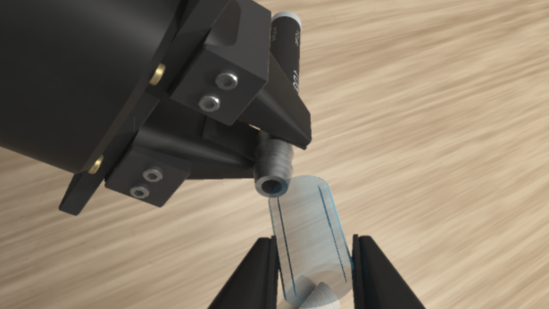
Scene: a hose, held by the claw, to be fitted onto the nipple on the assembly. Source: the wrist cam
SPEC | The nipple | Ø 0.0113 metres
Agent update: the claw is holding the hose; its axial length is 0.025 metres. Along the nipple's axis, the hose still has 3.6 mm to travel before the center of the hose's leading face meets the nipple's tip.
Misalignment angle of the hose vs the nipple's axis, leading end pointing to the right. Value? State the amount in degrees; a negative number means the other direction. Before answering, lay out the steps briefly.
Leading end at [299, 196]
20 mm back along its center line: [315, 265]
If it were straight, that would be at [297, 266]
The difference has a component of 17.7 px to the right
At about 4.4 px/mm, that's 17.7 / 4.4 = 4.0 mm
Its tail end leans asin(4.0 / 20) = 12° that way, so its leading end points to the left
=> -12
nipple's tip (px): [271, 186]
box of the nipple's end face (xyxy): [255, 175, 288, 197]
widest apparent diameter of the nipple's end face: 33 px
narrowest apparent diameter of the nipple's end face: 22 px
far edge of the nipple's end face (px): [271, 197]
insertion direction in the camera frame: [-0.02, -0.56, 0.83]
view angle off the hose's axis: 51°
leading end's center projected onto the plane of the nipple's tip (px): [299, 185]
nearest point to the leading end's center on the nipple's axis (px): [270, 197]
